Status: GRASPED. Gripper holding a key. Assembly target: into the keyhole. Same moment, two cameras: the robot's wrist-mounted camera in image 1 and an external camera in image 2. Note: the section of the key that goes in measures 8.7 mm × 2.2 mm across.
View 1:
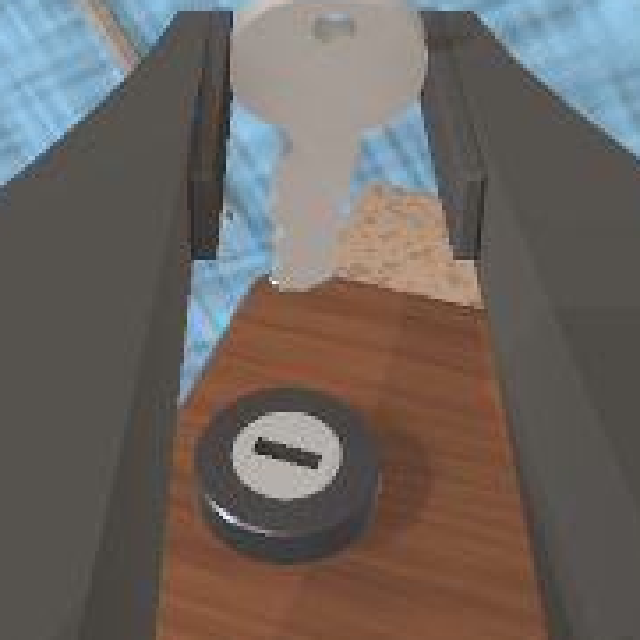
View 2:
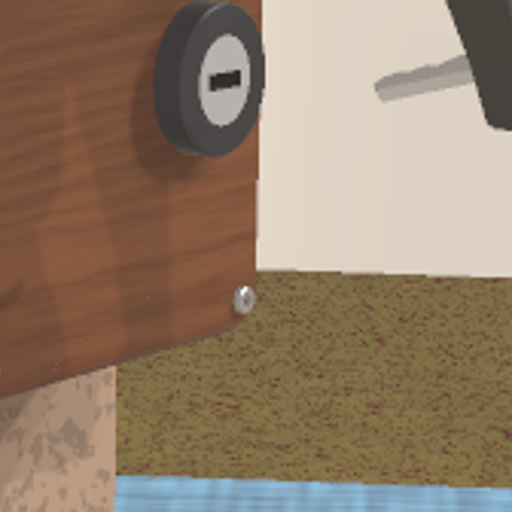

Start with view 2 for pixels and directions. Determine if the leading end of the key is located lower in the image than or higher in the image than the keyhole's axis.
Higher
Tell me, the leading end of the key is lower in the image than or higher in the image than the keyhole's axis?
Higher
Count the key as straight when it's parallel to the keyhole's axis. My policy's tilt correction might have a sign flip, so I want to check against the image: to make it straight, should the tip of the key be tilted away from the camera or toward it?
The tip should be tilted toward the camera.
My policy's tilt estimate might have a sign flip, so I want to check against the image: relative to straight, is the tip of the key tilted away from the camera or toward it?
The tip is tilted away from the camera.
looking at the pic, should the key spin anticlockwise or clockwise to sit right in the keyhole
clockwise
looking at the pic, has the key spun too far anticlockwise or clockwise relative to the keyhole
anticlockwise
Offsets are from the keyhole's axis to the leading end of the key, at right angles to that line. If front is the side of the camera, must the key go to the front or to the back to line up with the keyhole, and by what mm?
To the back, 2 mm.
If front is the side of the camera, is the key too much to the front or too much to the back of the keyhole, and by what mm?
Too much to the front, 2 mm.
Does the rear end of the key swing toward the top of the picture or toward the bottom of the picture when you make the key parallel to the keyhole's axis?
Down
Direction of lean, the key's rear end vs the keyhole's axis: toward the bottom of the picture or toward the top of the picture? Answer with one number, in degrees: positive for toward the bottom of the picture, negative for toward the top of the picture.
-14
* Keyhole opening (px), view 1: (287, 453)
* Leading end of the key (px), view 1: (292, 282)
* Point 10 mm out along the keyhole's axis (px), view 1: (286, 397)
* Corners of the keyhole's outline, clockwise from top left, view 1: (258, 437), (322, 455), (316, 470), (251, 452)
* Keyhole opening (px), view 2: (224, 80)
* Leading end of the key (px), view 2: (380, 87)
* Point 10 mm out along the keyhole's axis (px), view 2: (275, 86)
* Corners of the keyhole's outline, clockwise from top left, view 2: (209, 75), (240, 69), (240, 86), (208, 91)
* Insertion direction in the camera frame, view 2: [-0.84, -0.21, 0.50]
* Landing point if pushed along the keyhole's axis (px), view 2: (219, 67)
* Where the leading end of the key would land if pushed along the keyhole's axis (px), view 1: (292, 469)
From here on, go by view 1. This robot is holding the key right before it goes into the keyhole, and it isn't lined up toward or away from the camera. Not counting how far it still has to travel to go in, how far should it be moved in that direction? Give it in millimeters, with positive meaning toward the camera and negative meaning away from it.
-3 mm
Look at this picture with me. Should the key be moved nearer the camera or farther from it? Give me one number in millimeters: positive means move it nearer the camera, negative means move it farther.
-3 mm
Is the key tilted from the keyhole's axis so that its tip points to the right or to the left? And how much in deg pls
Left, 5 degrees
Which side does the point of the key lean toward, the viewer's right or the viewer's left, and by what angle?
The viewer's left, 5°
